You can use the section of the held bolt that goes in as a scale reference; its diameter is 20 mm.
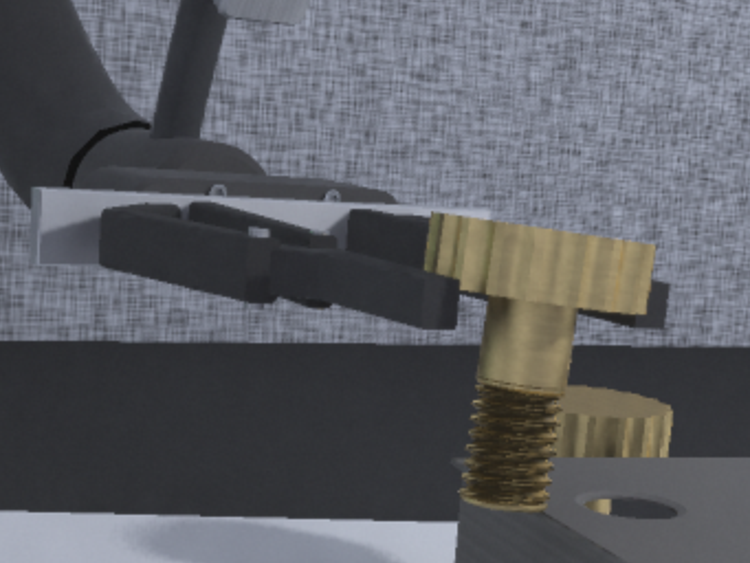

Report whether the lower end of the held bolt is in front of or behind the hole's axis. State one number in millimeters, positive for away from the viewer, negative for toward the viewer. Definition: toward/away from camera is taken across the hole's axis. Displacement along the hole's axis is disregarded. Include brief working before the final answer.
Leading end at (502, 503), hole at (630, 504)
Gap along the axis ≈ 1.9 mm
Pushed straight in, it lands at (502, 512)
Its miss has a component of 21.2 px toward the viewer
Scale that way ≈ 1.06 px/mm
Offset = 21.2 / 1.06 = 20.0 mm
Answer: -20.0

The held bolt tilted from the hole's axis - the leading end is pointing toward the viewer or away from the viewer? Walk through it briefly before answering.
If it were straight, the held bolt would be seen about 76° from end-on
It's seen about 81° from end-on
Its tail end leans 81 - 76 = 5° away from the viewer, so its leading end points toward the viewer
Answer: toward
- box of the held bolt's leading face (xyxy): [461, 494, 544, 512]
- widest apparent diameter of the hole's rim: 95 px
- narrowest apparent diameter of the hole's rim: 22 px
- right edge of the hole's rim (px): (678, 509)
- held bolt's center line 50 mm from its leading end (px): (537, 272)
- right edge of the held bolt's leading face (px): (544, 510)
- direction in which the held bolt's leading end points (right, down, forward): [-0.15, 0.98, 0.12]
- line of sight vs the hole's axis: 77°
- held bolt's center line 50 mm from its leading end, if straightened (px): (525, 272)
